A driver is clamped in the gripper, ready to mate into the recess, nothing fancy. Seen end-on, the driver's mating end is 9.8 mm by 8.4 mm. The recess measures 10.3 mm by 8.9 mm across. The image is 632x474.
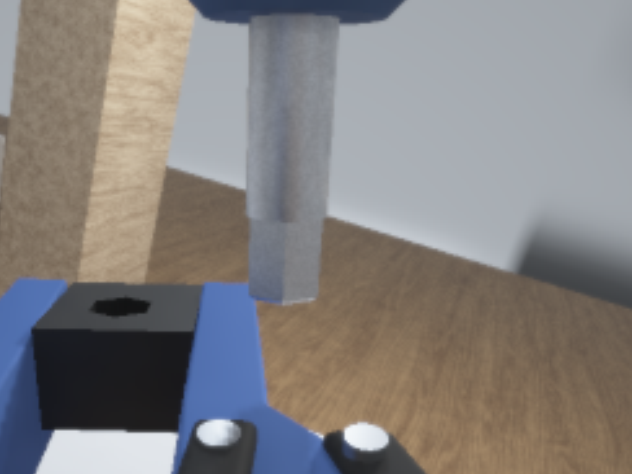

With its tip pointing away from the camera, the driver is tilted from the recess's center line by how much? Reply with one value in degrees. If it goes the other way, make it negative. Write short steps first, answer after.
If it were straight, the driver would be seen about 73° from end-on
It's seen about 73° from end-on
Its rear end leans 73 - 73 = 0°
Final answer: 0
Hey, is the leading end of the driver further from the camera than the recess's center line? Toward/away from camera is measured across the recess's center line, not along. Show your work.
Tip at (282, 294), recess at (120, 306)
Gap along the axis ≈ 7.6 mm
Pushed straight in, it lands at (280, 351)
Its miss has a component of 45.0 px nearer to the camera
Scale that way ≈ 2.36 px/mm
Offset = 45.0 / 2.36 = 19.1 mm
Final answer: no
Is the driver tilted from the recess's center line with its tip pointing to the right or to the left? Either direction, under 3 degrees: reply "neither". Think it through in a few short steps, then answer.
Tip at (282, 294)
20 mm back along its center line: (289, 126)
If it were straight, that would be at (289, 126)
The difference has a component of 0.0 px to the right
At about 8.71 px/mm, that's 0.0 / 8.71 = 0.0 mm
Its rear end leans asin(0.0 / 20) = 0° that way
Final answer: neither
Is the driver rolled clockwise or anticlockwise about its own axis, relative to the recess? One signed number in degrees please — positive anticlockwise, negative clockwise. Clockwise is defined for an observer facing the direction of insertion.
-2
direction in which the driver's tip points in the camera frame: [-0.01, 0.93, 0.38]
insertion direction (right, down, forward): [-0.01, 0.93, 0.38]
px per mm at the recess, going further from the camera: 2.1
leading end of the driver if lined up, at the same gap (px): (118, 258)
